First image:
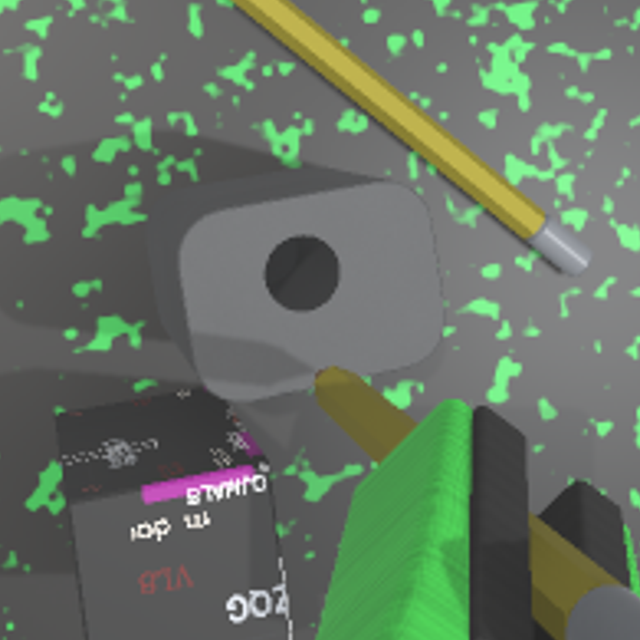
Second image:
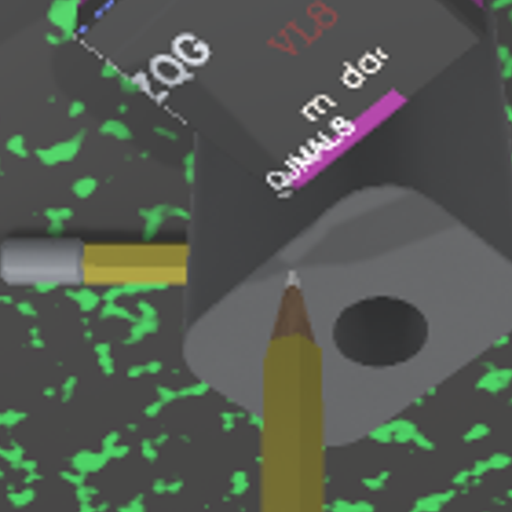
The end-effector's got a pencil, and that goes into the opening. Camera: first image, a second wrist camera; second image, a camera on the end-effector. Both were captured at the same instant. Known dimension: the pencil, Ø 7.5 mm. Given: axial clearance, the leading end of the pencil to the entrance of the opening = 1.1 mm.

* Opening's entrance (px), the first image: [302, 273]
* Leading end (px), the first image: [316, 371]
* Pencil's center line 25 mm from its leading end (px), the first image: [348, 399]
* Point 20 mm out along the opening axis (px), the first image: [326, 287]
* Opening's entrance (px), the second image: [380, 332]
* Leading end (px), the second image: [292, 272]
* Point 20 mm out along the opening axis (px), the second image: [385, 440]
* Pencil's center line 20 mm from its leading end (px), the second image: [292, 381]
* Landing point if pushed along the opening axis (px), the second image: [292, 266]
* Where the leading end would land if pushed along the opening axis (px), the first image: [315, 370]

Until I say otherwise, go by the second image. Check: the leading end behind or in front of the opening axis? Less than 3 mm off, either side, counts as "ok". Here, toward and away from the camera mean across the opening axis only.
In front

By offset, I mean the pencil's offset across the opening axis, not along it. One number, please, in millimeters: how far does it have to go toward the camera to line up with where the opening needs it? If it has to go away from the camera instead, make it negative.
-12 mm
